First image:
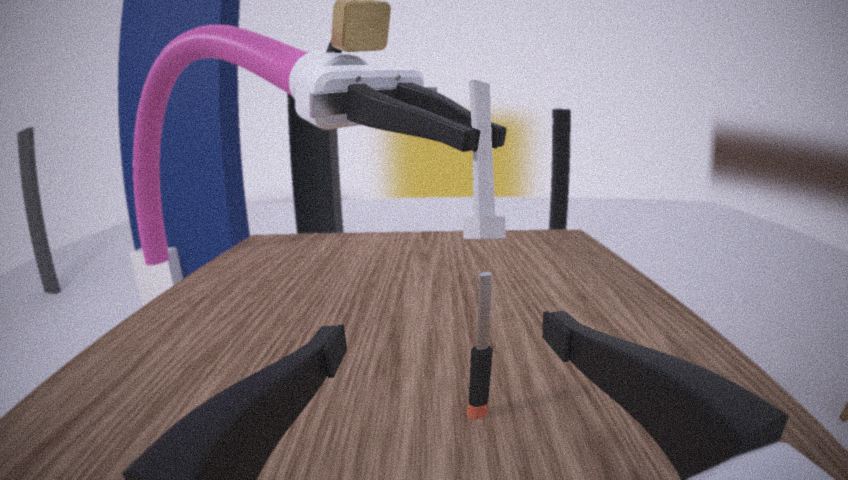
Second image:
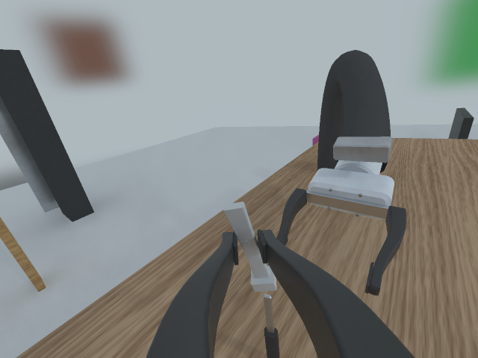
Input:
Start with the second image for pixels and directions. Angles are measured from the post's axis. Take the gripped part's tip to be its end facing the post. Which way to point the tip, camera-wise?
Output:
Toward the camera.
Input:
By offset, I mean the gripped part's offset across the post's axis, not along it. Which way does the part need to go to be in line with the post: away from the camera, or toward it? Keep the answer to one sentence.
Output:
It needs to go away from the camera.
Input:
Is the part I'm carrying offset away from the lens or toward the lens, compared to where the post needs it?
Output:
It's offset toward the lens.
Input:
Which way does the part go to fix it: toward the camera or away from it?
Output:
Away from the camera, 2.3 mm.
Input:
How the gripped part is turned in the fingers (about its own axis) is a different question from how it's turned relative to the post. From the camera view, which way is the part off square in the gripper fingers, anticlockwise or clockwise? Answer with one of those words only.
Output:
clockwise
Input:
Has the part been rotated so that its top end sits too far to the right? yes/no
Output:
no
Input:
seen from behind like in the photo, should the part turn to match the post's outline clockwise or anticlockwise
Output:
clockwise
